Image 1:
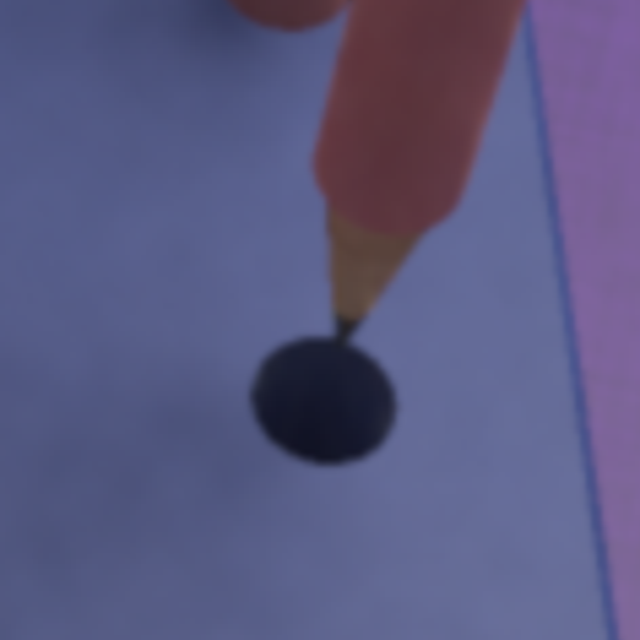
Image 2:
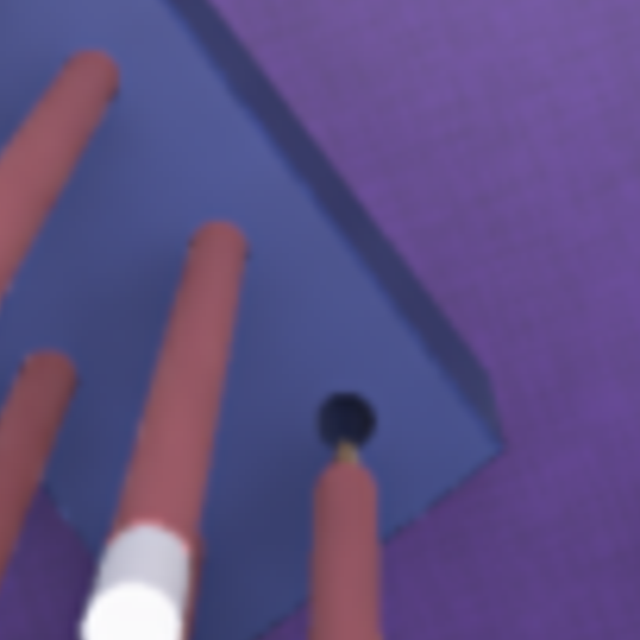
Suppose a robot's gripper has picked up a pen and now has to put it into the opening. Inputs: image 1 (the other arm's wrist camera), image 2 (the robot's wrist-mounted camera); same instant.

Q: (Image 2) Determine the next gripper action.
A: It's lined up and straight, so guide it straight in.
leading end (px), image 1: (341, 340)
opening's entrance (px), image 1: (323, 400)
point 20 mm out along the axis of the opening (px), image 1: (379, 204)
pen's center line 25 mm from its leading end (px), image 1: (417, 71)
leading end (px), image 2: (345, 440)
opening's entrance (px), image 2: (345, 421)
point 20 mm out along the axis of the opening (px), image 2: (345, 483)
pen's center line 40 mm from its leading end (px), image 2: (345, 582)
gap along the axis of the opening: 0.65 cm
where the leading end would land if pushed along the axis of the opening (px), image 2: (345, 421)
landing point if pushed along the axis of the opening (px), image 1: (324, 400)
